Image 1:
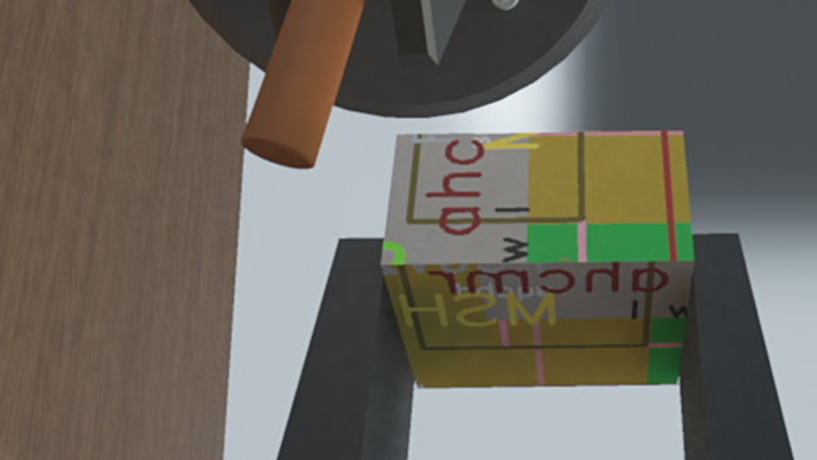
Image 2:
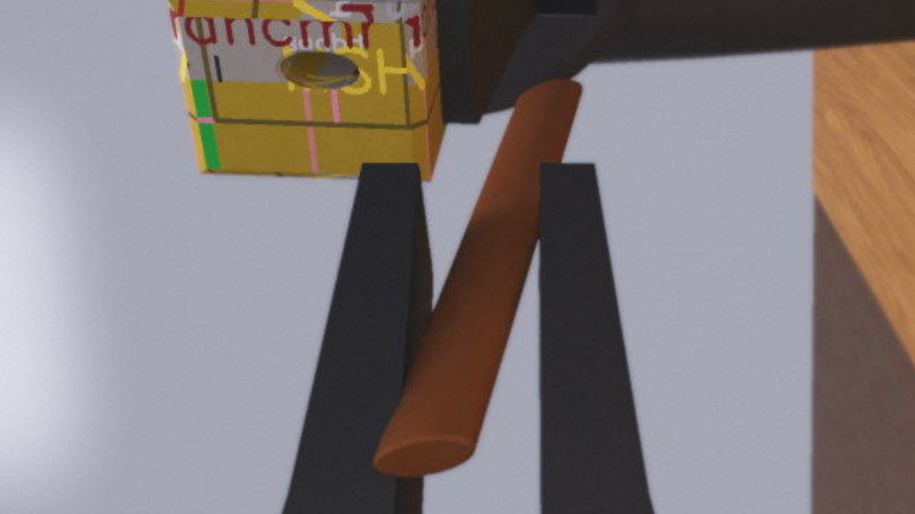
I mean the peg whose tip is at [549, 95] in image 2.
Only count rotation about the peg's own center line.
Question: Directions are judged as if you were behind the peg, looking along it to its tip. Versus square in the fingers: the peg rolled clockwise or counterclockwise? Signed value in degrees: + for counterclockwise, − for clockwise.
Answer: 24
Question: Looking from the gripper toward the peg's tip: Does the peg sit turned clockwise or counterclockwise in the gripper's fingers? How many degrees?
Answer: Counterclockwise, 24°
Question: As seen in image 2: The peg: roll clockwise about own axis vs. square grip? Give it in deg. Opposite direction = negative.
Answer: -24
